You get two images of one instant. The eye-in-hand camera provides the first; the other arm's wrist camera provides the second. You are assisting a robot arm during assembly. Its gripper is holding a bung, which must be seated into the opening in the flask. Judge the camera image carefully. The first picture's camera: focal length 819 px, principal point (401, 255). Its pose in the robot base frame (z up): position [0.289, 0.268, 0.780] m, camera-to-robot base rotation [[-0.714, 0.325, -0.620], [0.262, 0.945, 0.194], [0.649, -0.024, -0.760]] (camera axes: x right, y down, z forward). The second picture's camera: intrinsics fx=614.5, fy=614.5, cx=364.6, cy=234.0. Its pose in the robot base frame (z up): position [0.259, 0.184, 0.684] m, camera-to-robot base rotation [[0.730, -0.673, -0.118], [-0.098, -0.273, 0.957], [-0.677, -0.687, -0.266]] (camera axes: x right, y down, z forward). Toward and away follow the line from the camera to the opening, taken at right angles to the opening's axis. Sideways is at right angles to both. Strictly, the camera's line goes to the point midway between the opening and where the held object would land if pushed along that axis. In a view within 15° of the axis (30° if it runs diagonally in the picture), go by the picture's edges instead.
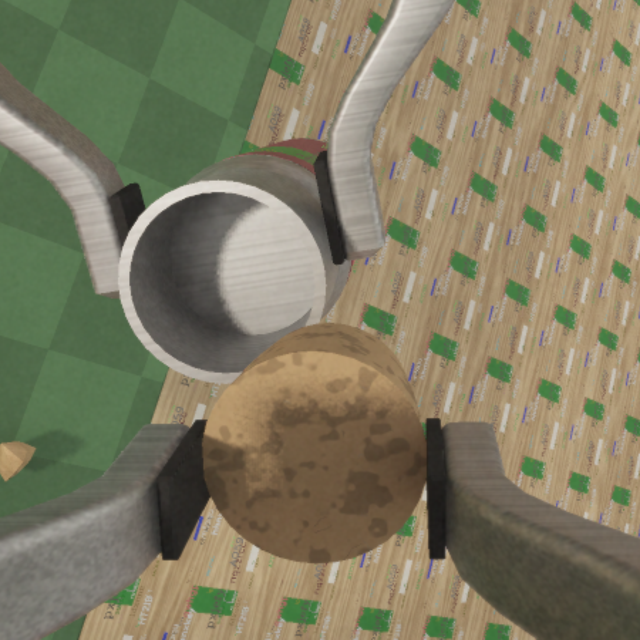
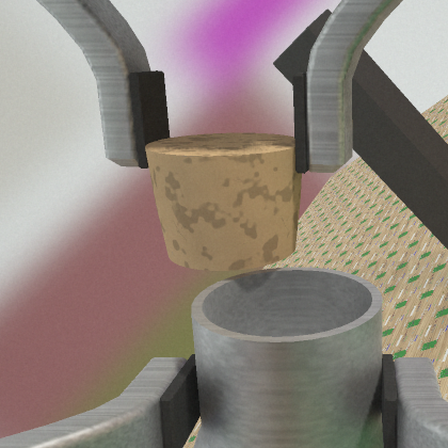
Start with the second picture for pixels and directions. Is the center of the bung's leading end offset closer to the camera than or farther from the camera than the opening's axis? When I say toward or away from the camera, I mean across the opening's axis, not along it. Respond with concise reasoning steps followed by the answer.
The second picture: leading end at (233, 249), opening at (288, 299)
The first picture: leading end at (330, 400), opening at (222, 284)
Let g be the gap along the axis, d the offset away from the second picture's camera, and s the offset to the right in the second picture
s ≈ -10.4 mm
In the second picture it looks 11.5 mm out along the axis: 0.92 g + 0.39 d + 0.02 s = 11.5
In the first picture it looks 26.8 mm across the axis (down is positive): 0.92 d - 0.4 s = 26.8
Solving: g = 2.3 mm, d = 24.6 mm
Answer: Farther
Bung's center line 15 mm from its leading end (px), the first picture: (321, 436)
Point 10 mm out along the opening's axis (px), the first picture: (207, 298)
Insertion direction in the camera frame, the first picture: [0.01, -0.19, 0.98]
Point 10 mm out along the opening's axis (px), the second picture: (286, 248)
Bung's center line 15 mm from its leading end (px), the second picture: (228, 182)
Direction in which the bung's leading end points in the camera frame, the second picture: [0.00, 0.96, 0.29]
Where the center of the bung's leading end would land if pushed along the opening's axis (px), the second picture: (234, 259)
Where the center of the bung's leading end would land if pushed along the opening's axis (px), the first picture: (332, 395)
